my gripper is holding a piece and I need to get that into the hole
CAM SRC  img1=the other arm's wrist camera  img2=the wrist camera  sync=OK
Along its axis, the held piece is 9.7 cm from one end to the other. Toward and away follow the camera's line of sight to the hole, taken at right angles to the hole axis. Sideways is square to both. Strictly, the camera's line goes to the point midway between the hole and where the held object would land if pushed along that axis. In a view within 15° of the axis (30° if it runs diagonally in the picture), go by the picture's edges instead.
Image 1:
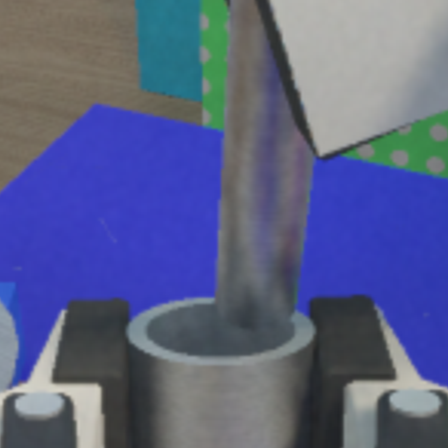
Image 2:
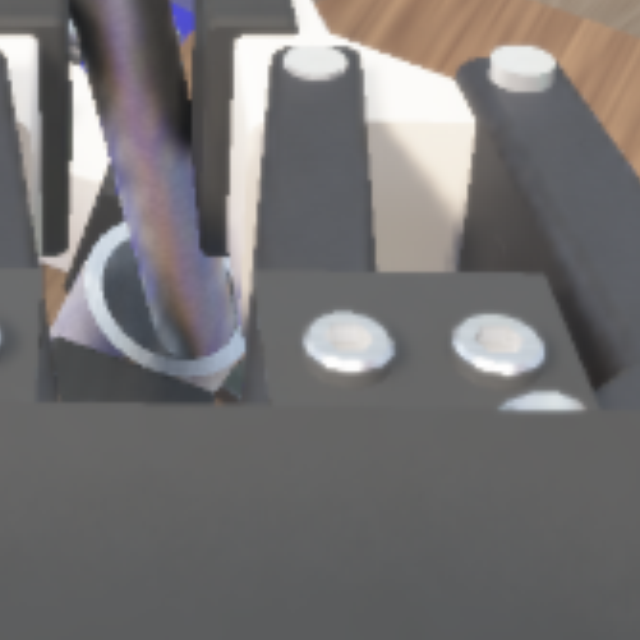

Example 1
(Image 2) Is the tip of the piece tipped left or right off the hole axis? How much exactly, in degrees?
25° right
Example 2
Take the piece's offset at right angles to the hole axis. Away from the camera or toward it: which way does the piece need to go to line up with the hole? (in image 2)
away
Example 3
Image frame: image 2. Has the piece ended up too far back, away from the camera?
No
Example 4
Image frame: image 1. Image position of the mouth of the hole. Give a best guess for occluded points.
[220, 328]
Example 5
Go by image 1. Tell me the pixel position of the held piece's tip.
[255, 300]
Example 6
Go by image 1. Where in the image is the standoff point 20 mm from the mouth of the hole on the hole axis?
[219, 147]
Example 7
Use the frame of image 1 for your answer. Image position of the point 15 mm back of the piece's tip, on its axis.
[264, 199]
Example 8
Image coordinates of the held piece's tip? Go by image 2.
[195, 323]
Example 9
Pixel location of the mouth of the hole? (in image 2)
[171, 294]
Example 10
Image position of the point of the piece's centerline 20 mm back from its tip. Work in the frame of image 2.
[168, 209]
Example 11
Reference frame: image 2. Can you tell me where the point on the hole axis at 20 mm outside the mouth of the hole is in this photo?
[232, 197]
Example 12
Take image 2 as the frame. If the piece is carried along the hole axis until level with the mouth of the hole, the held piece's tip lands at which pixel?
[188, 332]
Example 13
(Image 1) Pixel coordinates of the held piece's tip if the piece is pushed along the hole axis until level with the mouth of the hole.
[255, 318]
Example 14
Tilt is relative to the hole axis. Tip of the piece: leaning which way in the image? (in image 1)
Left
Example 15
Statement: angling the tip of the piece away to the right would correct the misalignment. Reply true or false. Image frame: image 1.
true
